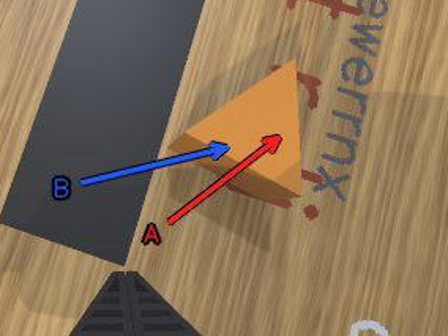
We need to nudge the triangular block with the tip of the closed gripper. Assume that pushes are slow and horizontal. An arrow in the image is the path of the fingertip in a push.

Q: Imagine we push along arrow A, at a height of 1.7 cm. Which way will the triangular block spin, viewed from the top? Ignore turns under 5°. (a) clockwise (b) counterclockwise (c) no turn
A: b

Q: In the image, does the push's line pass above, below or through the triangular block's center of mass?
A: Below it

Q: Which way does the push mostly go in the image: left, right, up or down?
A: right

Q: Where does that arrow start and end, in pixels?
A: From [170, 221] to [278, 138]
